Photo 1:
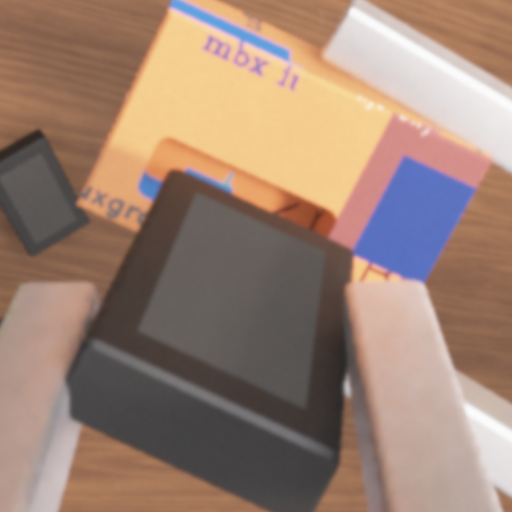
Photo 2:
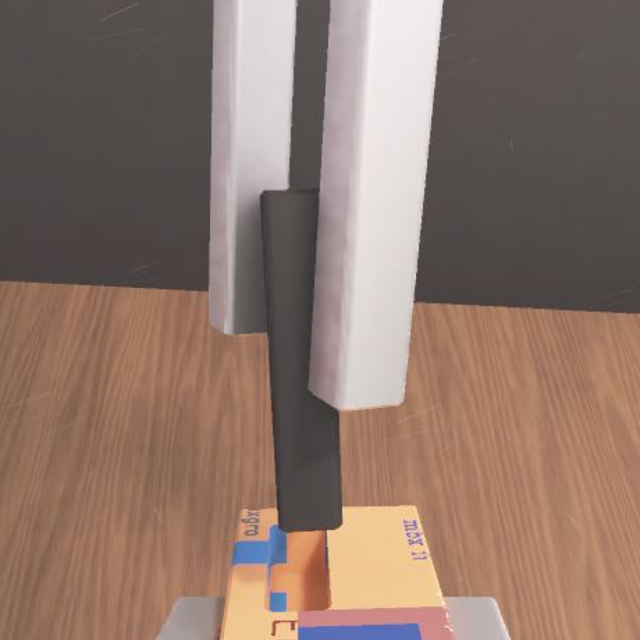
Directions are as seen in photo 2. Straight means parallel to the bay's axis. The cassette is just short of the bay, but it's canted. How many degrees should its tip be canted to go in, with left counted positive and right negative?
+1.7°
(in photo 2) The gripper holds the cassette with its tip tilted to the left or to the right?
The tip is tilted to the right.
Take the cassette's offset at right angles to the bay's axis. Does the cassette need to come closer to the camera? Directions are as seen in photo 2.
No.
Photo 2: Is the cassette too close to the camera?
Yes.
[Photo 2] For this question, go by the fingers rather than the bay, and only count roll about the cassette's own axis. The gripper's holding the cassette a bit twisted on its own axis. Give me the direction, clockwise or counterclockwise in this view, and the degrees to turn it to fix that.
Counterclockwise, 24.4°
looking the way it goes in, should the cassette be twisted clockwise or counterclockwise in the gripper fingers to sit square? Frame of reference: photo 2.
counterclockwise
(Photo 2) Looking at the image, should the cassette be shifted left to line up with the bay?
Yes
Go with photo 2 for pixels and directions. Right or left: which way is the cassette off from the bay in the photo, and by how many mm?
Right, 1.7 mm
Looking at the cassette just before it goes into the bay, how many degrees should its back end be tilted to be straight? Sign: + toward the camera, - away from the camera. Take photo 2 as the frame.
+4.5°
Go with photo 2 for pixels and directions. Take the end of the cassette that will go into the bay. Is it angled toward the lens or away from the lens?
Toward the lens
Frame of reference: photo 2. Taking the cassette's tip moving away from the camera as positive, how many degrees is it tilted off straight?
-4.5°
